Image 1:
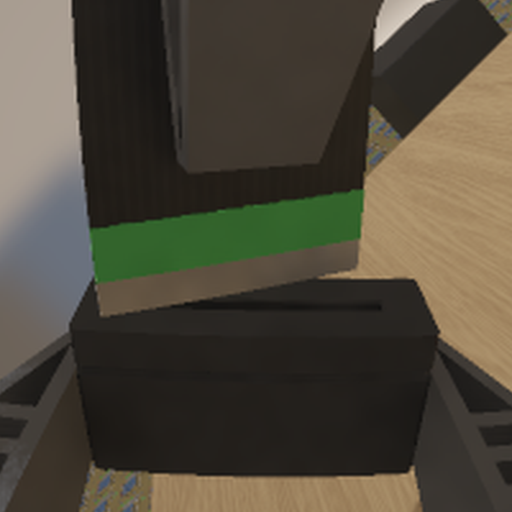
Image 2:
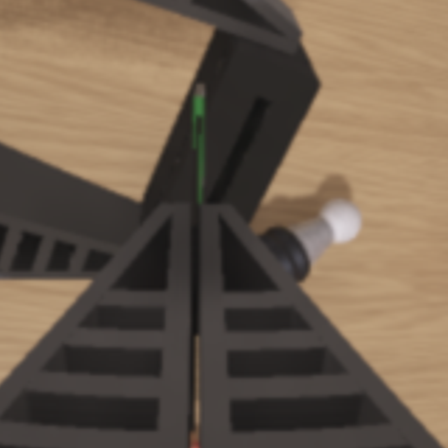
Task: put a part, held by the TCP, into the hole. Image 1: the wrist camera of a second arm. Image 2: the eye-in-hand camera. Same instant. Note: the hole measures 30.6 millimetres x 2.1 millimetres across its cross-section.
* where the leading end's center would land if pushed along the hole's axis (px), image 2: (197, 163)
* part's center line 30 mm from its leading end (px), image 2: (193, 320)
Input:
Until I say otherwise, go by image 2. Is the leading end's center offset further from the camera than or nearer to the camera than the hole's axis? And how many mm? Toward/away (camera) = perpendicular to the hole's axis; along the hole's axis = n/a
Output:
nearer, 4.1 mm
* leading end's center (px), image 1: (235, 290)
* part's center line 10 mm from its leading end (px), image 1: (235, 206)
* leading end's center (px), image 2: (198, 179)
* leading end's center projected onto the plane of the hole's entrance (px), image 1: (235, 326)
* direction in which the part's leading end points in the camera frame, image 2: [-0.01, -0.33, 0.94]
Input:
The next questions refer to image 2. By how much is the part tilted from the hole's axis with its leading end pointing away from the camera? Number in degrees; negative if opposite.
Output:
1.4
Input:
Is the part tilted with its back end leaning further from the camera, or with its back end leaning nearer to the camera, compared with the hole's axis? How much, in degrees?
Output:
nearer, 1.4°
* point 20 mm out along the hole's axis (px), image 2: (232, 266)
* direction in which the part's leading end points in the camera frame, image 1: [-0.02, 0.92, 0.39]
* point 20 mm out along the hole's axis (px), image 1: (257, 141)
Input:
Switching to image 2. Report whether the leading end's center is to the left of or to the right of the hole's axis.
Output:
left
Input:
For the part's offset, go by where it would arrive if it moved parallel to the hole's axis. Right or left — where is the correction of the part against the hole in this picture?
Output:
Right
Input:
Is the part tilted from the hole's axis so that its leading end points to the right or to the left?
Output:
right
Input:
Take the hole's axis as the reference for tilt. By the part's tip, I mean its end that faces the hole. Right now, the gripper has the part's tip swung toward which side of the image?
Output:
Right
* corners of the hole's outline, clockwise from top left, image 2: (257, 97), (270, 102), (192, 260), (180, 256)
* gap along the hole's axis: 4.7 mm
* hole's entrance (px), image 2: (222, 184)
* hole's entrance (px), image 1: (254, 304)
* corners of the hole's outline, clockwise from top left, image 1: (129, 296), (380, 300), (383, 309), (126, 305)
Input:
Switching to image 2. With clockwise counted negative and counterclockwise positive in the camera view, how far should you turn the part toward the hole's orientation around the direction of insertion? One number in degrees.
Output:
-21.3°
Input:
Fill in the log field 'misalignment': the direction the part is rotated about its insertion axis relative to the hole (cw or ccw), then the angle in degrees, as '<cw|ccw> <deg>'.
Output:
ccw 21.3
